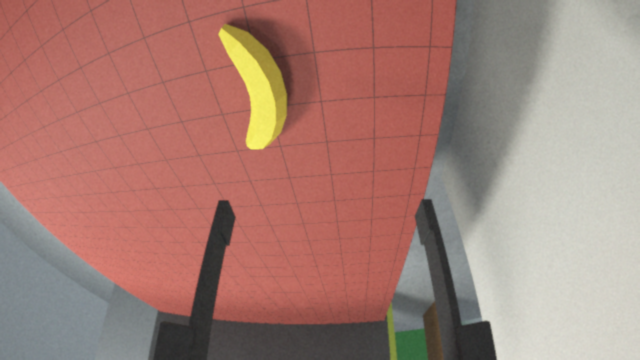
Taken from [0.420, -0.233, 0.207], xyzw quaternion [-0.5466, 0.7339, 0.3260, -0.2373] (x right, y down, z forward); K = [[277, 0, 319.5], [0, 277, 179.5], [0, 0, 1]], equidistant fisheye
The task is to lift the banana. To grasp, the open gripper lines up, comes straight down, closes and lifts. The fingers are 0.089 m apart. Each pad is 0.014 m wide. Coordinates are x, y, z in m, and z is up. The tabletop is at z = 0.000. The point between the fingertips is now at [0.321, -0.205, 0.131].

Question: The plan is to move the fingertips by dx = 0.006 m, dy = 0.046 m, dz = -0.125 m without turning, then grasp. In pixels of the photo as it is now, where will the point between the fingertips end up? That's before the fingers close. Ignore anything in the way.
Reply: [268, 90]

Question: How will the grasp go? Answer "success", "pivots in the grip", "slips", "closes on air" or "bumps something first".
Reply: success

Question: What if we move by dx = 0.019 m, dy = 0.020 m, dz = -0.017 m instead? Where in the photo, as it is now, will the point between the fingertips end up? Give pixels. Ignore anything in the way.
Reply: [273, 163]

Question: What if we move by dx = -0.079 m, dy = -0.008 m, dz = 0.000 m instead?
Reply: [367, 271]

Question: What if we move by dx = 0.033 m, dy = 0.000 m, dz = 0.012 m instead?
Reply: [299, 182]

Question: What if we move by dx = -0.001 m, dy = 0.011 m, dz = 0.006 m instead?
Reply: [303, 223]

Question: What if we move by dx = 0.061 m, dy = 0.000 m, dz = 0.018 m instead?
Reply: [262, 133]

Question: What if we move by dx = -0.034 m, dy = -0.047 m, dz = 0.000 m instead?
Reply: [424, 229]

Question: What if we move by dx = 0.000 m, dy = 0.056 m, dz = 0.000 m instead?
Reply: [224, 225]

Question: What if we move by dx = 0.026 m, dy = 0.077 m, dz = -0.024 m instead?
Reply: [180, 169]
